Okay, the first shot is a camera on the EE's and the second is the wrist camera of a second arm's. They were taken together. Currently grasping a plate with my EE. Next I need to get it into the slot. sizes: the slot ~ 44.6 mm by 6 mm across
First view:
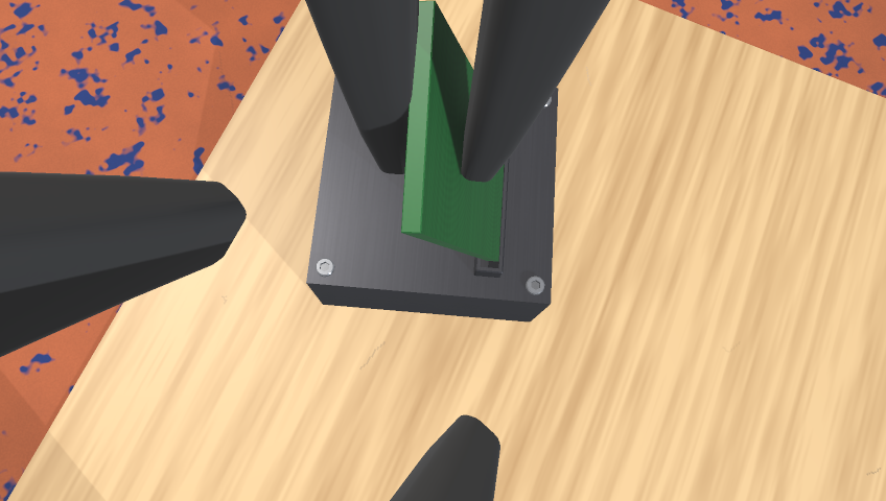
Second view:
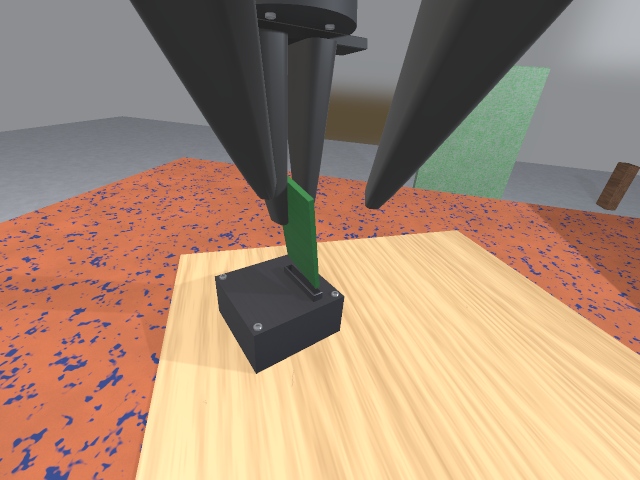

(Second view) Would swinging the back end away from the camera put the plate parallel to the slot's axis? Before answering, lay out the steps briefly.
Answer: If it were straight, the plate would be seen about 55° from end-on
It's seen about 37° from end-on
Its back end leans 55 - 37 = 18° toward the camera, so its tip points away from the camera
=> Yes
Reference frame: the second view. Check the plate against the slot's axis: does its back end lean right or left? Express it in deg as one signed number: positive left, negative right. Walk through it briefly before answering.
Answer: Tip at (302, 270)
50 mm back along its center line: (297, 228)
If it were straight, that would be at (305, 215)
The difference has a component of 7.2 px left
At about 1.38 px/mm, that's 7.2 / 1.38 = 5.2 mm
Its back end leans asin(5.2 / 50) = 6° that way, so its tip points right
=> 6
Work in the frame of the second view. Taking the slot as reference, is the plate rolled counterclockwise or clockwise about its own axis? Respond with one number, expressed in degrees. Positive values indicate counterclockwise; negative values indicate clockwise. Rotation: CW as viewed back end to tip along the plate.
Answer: 0
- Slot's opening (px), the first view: (493, 201)
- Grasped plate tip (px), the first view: (496, 194)
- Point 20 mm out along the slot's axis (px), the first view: (501, 179)
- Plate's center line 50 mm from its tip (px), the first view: (463, 161)
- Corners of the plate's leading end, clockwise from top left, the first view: (494, 128), (506, 128), (498, 261), (487, 260)
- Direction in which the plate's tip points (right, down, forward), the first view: [0.24, 0.07, 0.97]
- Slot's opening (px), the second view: (302, 278)
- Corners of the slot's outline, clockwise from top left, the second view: (285, 266), (291, 264), (320, 291), (314, 294)
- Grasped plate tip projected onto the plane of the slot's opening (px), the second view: (302, 278)
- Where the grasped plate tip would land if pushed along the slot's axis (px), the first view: (493, 202)
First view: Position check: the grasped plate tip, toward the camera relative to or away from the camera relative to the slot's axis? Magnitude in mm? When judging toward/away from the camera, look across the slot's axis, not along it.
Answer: Toward, 0.3 mm
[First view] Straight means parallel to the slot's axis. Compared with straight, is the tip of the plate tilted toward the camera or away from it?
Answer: The tip is tilted 16° away from the camera.
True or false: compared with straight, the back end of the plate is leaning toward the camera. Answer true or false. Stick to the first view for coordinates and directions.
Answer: true
